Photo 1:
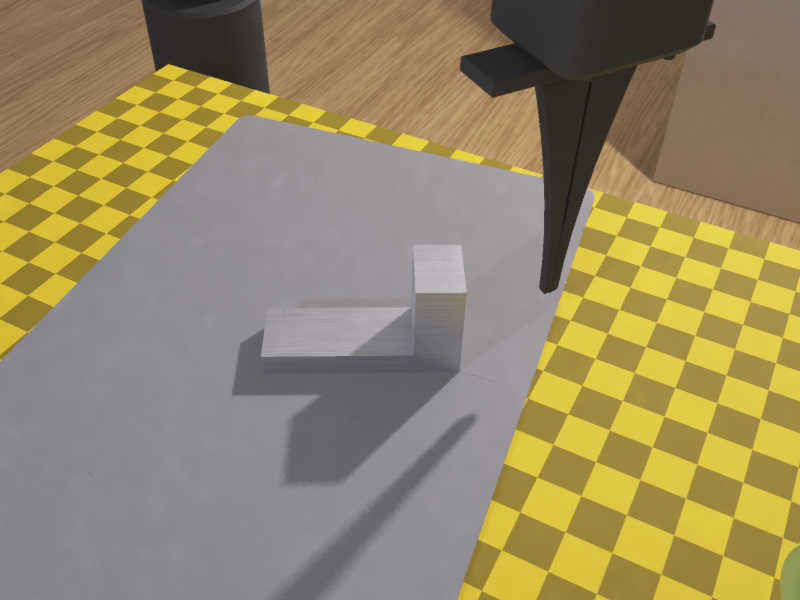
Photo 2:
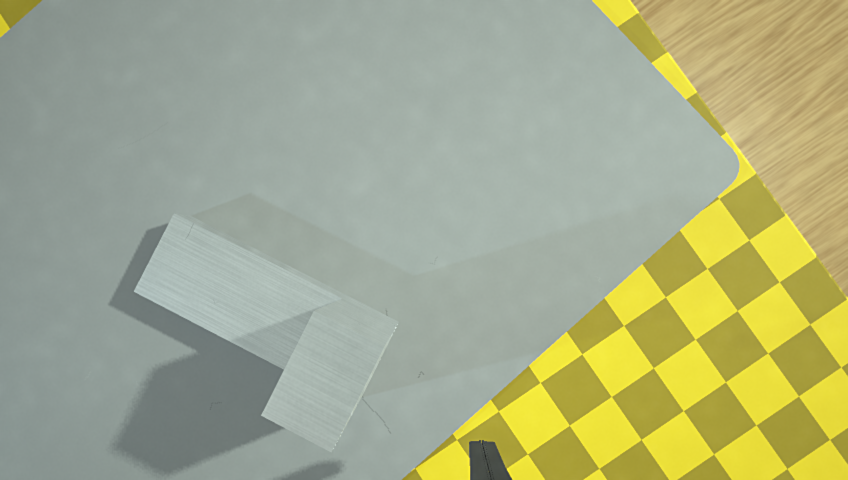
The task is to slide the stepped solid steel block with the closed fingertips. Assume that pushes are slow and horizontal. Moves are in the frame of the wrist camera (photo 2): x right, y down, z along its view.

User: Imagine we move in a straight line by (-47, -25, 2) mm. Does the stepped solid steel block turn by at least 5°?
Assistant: No

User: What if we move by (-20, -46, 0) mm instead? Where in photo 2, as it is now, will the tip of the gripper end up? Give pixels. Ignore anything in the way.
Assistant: (415, 292)

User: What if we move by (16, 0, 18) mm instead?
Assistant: (520, 422)

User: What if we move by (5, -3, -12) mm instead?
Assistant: (503, 455)
